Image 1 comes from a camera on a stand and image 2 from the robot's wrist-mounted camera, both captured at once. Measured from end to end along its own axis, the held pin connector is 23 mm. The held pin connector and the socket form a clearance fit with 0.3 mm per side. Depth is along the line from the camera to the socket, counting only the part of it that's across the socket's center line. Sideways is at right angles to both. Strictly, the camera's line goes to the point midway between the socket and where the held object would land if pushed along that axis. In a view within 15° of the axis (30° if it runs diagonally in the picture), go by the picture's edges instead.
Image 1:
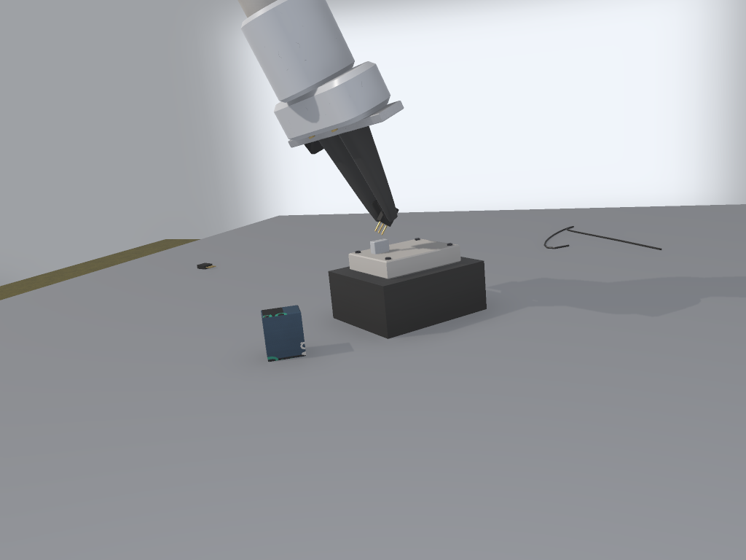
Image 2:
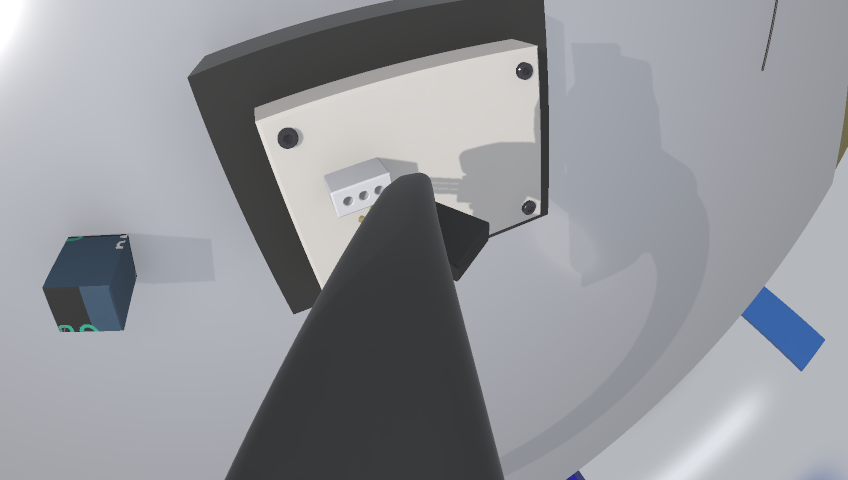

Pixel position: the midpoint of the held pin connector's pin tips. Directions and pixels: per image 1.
(378, 233)
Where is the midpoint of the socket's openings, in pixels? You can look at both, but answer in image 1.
(379, 240)
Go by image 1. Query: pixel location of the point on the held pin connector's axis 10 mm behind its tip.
(384, 221)
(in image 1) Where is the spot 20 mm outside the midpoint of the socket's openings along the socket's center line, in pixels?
(376, 214)
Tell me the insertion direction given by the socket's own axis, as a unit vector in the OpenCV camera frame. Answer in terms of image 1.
[0.09, 0.97, 0.23]
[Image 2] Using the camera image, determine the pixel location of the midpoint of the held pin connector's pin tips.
(371, 208)
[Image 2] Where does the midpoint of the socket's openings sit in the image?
(364, 196)
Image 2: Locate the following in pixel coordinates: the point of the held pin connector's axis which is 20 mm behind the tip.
(458, 245)
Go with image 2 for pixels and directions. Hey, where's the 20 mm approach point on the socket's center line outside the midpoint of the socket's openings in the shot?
(394, 247)
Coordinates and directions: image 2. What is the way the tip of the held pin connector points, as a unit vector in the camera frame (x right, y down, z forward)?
[-0.83, -0.36, 0.42]
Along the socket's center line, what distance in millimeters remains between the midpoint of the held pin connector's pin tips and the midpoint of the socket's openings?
5.7 mm
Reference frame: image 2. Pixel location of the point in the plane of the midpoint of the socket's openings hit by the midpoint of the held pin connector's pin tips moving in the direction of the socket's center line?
(364, 195)
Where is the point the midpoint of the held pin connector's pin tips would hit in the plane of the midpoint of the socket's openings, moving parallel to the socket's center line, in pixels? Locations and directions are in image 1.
(379, 240)
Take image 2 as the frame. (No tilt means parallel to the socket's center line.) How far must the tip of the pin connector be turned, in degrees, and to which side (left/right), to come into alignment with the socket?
30 degrees, right
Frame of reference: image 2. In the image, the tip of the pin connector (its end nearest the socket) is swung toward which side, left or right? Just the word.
left
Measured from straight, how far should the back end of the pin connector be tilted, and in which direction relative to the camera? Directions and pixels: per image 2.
18°, toward the camera
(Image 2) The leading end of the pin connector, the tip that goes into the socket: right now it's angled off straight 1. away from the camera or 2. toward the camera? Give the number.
2
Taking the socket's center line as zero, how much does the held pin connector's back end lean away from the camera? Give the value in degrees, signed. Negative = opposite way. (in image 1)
12
